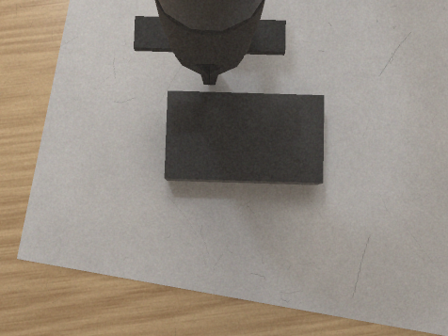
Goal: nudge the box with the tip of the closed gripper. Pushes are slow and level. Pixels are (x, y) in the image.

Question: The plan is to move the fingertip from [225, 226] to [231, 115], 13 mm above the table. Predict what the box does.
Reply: It slides, and turns clockwise by about 25° (seen from above).

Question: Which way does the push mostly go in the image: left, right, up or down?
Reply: up
